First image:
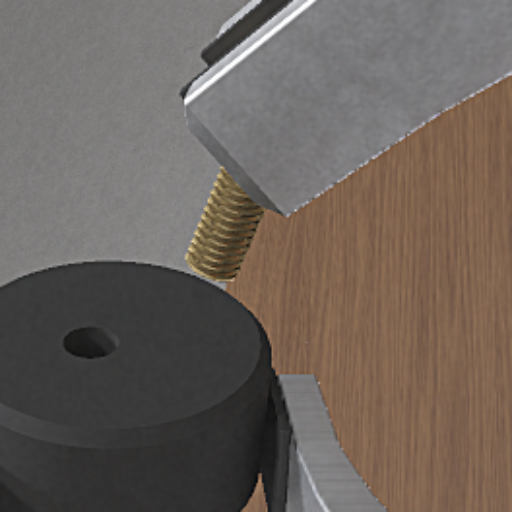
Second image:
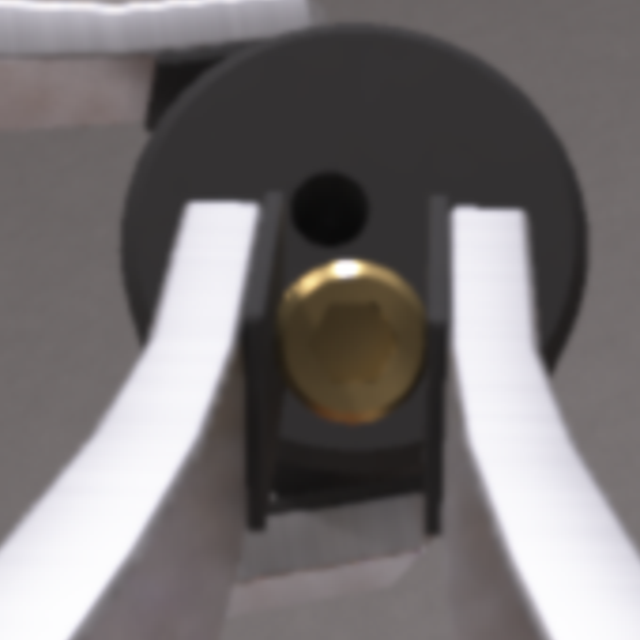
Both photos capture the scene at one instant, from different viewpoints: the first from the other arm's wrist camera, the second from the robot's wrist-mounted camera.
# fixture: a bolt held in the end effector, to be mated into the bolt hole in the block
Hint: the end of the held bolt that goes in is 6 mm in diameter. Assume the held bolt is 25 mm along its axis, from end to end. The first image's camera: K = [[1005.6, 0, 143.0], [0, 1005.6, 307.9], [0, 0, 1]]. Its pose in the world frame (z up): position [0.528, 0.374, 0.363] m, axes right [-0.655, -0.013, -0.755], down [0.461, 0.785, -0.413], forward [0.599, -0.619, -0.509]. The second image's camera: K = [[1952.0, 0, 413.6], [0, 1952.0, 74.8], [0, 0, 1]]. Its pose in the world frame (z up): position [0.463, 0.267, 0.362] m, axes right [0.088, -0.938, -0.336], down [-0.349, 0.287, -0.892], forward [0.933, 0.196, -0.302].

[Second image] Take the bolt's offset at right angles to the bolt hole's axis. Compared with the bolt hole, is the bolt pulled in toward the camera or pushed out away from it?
Pulled in

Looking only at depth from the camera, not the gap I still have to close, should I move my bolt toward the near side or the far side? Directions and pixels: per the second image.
Toward the far side.

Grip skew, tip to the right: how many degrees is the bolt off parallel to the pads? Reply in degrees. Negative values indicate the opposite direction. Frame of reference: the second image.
-6.0

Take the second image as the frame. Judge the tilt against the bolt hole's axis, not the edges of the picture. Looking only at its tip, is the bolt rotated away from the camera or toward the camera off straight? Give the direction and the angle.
Away from the camera, 16.4°

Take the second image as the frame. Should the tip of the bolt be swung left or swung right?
It should be swung right.

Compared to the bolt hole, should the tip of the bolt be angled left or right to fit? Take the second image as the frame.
Right.
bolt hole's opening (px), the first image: (90, 342)
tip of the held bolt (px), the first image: (210, 267)
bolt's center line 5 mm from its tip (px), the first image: (227, 227)
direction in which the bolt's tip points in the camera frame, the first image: [-0.31, 0.80, 0.51]
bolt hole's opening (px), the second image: (329, 209)
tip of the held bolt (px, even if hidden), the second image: (329, 332)
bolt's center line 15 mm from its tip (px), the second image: (343, 338)
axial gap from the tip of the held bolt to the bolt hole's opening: 12 mm
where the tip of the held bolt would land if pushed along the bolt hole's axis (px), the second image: (327, 372)
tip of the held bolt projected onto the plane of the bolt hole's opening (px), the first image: (204, 357)
